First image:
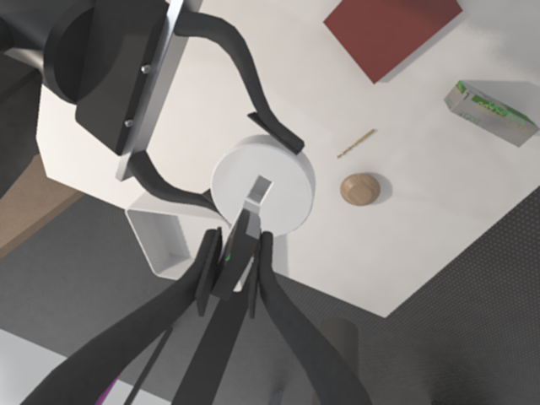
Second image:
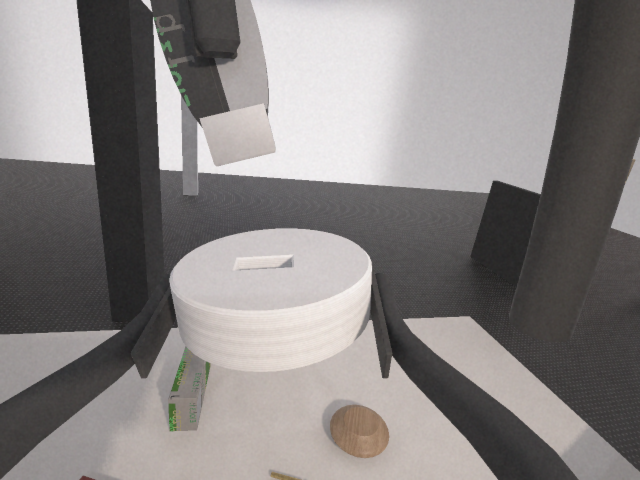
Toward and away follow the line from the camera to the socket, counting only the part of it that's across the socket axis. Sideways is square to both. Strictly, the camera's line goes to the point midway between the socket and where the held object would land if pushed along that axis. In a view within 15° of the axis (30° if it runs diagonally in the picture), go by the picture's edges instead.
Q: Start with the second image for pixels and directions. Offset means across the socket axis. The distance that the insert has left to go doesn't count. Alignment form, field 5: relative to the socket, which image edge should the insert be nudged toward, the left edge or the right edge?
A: Right edge

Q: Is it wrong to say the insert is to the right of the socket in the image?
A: Yes

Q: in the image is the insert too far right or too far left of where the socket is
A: too far left

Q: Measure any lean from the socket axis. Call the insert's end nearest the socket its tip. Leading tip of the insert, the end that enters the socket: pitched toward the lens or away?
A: Toward the lens

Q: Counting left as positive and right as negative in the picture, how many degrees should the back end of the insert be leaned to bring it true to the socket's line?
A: -11.0°

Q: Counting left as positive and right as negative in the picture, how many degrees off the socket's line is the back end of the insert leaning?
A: 11.0°

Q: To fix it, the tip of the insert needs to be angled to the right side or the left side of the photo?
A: It needs to be angled to the left side.
